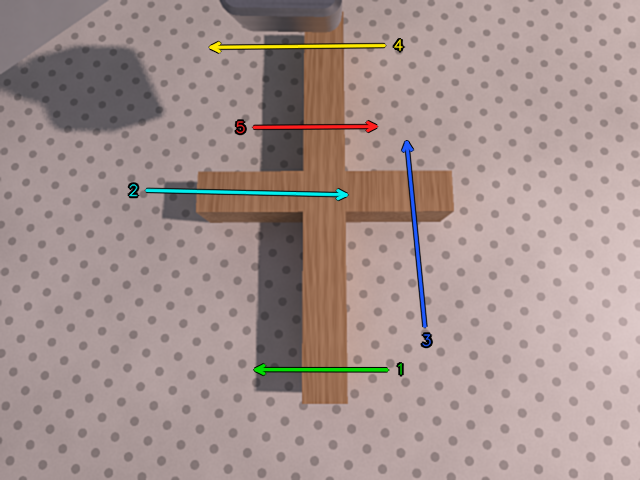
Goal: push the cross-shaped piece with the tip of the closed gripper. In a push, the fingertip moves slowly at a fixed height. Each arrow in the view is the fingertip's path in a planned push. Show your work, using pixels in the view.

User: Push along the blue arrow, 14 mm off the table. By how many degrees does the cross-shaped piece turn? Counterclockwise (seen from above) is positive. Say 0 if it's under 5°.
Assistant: Center of mass: (324, 197)
Path: (424, 326) to (406, 142)
Looking along the push, its line passes 38 mm right of the center of mass.
Pushing on the right turns it counterclockwise.
Answer: 29
